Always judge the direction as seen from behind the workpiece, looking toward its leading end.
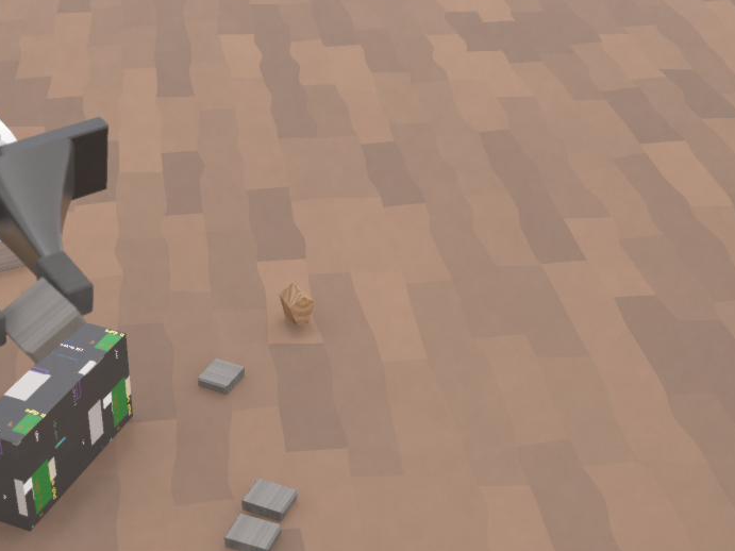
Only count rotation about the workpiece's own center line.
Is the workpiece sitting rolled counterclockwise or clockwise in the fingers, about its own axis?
Clockwise
